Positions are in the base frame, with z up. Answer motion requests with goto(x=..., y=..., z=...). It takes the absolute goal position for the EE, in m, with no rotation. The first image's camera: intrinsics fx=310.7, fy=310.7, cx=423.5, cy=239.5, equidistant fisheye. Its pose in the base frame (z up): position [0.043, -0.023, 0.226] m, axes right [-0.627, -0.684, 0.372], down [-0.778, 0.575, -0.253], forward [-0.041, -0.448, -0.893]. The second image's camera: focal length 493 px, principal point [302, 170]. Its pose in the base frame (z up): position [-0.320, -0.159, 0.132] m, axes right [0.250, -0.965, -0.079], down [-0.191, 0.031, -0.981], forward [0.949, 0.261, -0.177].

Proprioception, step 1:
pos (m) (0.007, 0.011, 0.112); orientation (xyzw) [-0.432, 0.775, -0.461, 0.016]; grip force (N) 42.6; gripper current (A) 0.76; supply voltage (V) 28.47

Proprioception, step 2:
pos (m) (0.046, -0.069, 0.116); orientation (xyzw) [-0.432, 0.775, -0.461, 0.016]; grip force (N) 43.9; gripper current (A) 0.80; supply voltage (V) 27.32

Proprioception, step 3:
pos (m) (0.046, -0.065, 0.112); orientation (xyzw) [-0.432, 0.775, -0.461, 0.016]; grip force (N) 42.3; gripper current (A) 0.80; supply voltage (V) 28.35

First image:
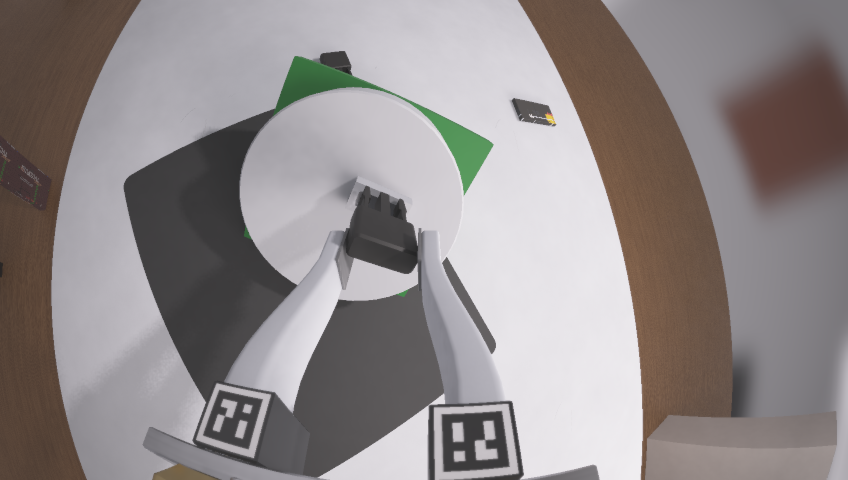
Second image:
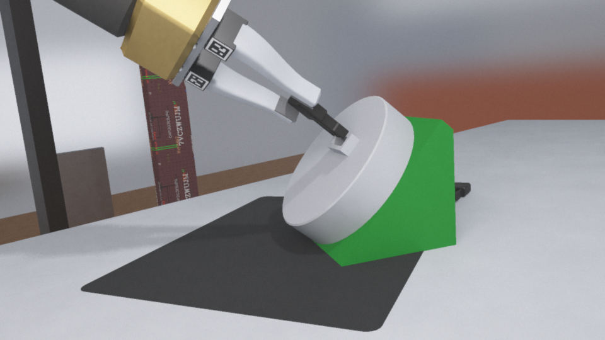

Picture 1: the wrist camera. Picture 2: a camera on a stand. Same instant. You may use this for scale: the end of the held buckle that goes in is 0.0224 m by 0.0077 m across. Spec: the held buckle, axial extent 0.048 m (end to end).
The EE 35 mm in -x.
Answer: goto(x=0.011, y=-0.065, z=0.112)
